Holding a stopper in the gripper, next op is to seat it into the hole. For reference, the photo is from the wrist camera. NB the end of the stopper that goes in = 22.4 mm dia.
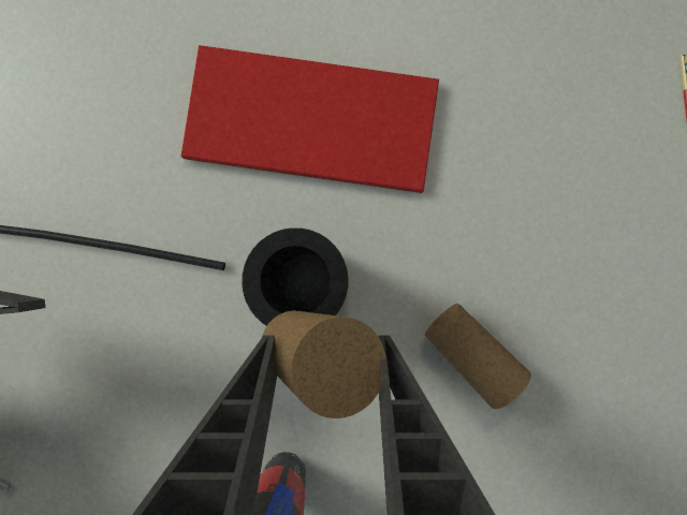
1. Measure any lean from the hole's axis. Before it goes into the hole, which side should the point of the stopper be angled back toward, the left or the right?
It should be angled back toward the right.
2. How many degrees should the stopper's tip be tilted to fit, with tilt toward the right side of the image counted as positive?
21°
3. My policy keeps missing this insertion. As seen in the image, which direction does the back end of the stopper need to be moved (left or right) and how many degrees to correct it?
Left, 21 degrees
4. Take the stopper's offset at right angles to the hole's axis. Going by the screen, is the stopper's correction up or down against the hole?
The correction is up on the screen.
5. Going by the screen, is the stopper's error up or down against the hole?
The error is down on the screen.
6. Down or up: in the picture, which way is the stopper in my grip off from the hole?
down
